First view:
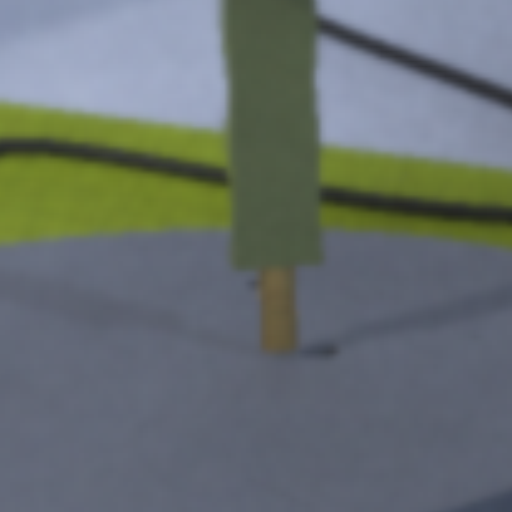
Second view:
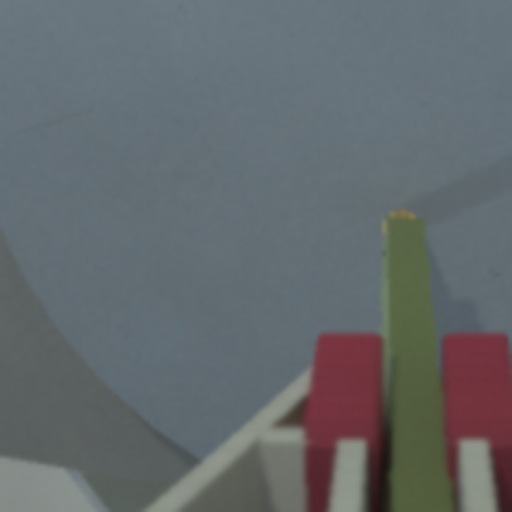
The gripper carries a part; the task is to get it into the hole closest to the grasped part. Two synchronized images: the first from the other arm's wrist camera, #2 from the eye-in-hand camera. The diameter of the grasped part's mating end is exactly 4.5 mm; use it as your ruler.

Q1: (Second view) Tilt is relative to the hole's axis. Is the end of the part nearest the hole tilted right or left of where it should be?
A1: left

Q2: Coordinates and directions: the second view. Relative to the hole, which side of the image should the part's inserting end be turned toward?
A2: Right

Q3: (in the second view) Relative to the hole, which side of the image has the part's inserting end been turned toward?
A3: Left

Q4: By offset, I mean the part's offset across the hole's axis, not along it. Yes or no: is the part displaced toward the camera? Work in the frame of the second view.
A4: Yes
